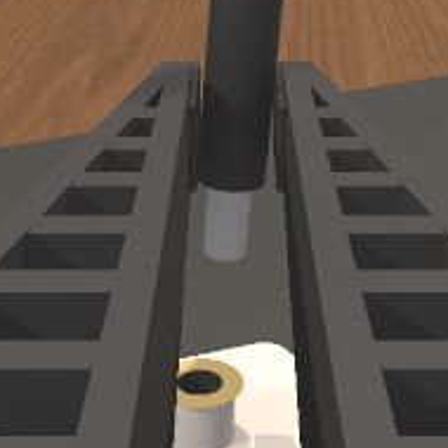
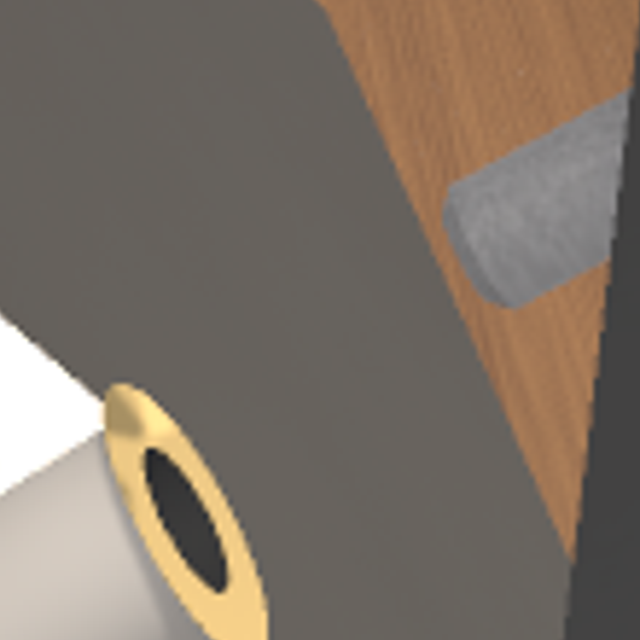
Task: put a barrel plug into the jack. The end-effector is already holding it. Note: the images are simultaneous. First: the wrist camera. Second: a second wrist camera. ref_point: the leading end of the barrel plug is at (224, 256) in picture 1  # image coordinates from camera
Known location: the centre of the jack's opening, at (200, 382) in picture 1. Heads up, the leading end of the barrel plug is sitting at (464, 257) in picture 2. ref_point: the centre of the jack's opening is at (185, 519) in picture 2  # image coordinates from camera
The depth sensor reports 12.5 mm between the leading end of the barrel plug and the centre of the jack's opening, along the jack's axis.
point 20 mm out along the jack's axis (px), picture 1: (199, 237)
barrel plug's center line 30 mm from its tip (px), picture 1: (243, 34)
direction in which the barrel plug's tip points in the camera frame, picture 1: [-0.08, 0.94, 0.32]
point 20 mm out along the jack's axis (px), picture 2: (627, 238)
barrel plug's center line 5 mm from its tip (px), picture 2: (570, 199)
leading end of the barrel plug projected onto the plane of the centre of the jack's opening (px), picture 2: (215, 416)
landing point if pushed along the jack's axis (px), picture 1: (223, 340)

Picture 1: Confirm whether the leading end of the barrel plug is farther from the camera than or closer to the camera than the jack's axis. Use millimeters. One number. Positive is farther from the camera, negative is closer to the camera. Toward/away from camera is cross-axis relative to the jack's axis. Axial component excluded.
+10.0

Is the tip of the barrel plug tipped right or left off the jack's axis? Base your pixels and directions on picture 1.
left

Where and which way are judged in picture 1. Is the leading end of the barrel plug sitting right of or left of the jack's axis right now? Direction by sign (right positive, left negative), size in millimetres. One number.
+3.1
